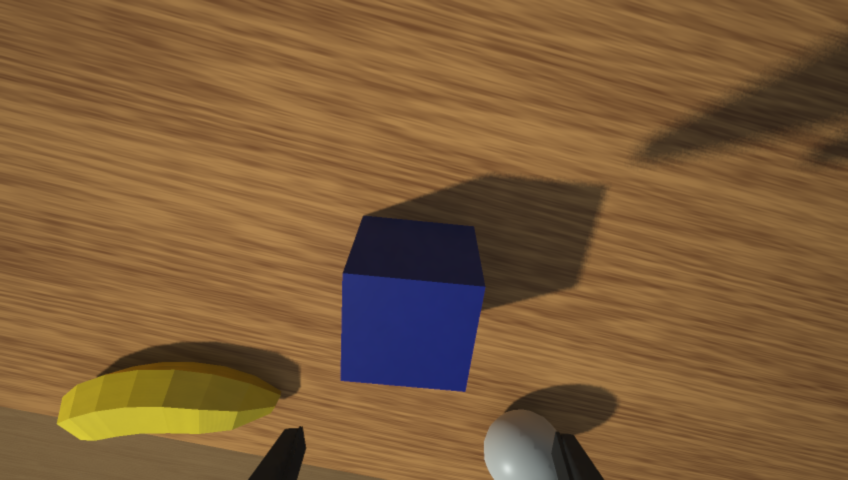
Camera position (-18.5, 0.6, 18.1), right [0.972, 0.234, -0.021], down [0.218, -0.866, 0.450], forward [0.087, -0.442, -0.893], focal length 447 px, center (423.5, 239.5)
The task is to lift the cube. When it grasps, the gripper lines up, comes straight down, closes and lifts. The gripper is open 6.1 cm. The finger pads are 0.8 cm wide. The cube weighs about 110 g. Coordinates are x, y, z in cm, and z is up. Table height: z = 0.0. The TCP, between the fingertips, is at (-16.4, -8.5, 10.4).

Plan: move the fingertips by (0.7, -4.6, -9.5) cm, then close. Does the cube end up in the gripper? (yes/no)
no
